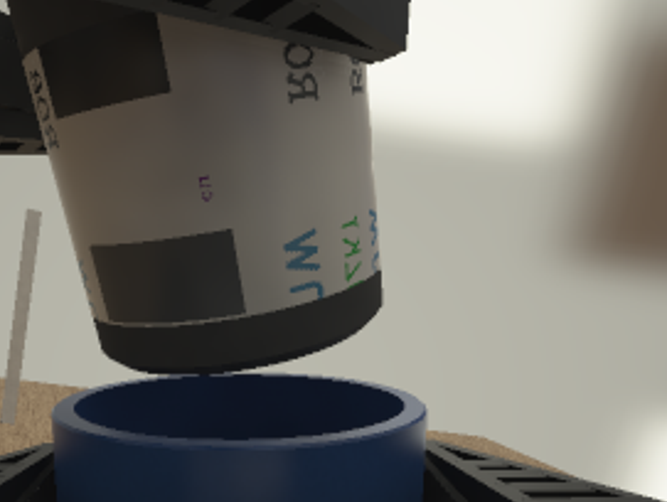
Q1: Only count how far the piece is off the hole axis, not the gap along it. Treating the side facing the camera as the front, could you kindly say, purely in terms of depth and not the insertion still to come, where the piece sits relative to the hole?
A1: Behind it

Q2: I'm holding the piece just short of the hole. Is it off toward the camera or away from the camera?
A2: It's off away from the camera.

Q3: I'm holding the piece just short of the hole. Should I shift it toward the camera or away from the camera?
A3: I should shift it toward the camera.

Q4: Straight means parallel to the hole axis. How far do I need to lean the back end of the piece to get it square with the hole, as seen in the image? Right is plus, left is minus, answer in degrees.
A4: 9.0°

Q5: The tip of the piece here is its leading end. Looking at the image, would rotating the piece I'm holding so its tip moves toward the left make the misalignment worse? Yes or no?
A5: No

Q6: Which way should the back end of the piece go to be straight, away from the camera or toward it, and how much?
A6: Away from the camera, 12.0 degrees.

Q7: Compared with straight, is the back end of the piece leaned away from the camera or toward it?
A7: Toward the camera

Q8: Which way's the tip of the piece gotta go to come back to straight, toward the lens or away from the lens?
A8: Toward
